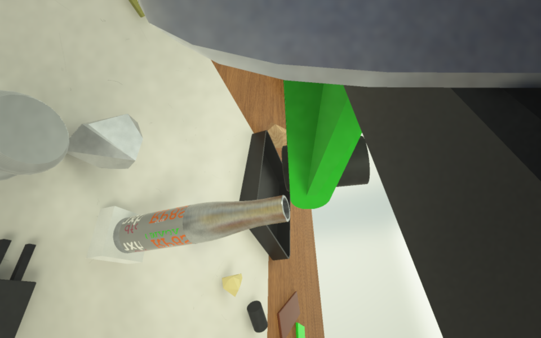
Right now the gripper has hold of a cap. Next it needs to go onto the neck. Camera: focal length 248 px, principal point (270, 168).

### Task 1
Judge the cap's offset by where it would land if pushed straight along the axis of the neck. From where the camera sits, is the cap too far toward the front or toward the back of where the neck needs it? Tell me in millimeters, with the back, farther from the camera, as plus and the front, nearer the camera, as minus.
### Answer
-23.8 mm

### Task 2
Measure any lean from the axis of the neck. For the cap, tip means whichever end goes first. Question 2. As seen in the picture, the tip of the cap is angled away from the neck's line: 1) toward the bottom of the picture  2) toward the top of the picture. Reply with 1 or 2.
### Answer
2

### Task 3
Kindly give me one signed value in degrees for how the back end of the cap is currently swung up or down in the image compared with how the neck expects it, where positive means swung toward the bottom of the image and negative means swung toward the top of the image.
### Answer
+5°

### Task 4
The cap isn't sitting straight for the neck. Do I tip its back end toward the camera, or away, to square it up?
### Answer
Toward

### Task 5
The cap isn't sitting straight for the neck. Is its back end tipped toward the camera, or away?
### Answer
Away

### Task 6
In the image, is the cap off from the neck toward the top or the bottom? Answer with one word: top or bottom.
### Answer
top

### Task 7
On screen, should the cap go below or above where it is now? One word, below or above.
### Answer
below
